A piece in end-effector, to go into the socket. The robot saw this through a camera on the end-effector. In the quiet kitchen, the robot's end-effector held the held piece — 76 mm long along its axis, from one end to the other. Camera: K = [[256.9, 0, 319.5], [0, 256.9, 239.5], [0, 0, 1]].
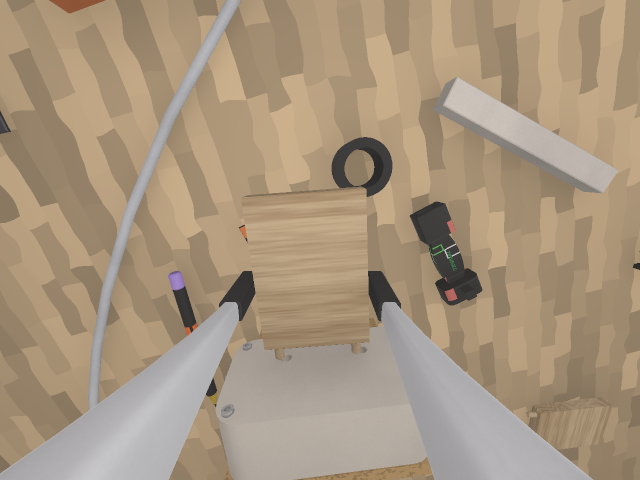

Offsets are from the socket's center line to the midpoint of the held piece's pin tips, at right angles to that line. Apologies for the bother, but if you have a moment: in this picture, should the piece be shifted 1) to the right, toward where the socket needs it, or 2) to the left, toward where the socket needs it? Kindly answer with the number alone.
1
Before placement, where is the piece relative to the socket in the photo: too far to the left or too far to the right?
It's too far to the left.
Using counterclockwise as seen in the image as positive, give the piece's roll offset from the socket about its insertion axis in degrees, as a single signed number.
-3
